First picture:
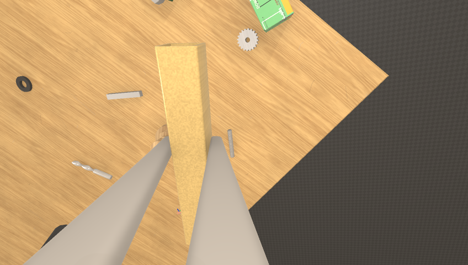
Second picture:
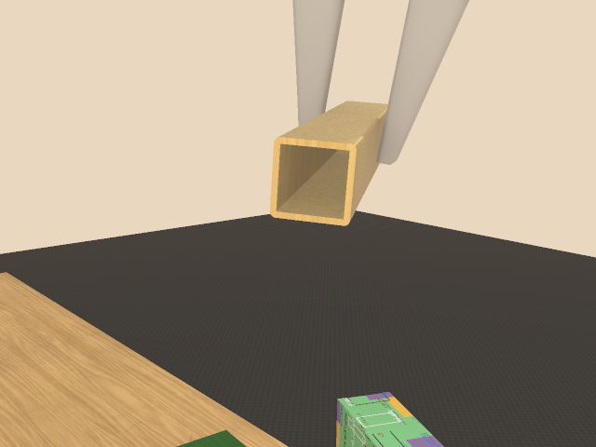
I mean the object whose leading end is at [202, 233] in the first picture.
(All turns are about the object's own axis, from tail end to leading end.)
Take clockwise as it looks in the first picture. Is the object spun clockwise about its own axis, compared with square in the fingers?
yes
